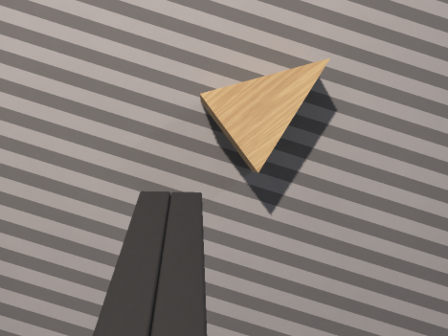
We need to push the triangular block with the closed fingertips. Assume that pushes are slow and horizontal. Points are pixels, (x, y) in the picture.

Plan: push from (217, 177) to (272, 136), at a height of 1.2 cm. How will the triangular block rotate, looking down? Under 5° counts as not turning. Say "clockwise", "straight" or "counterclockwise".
counterclockwise
